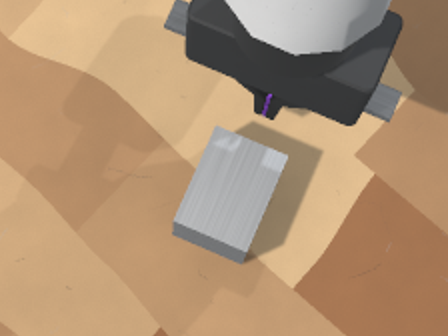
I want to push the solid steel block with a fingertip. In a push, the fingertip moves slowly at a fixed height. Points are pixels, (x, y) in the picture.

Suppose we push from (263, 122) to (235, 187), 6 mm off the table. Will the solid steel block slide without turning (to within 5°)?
Yes
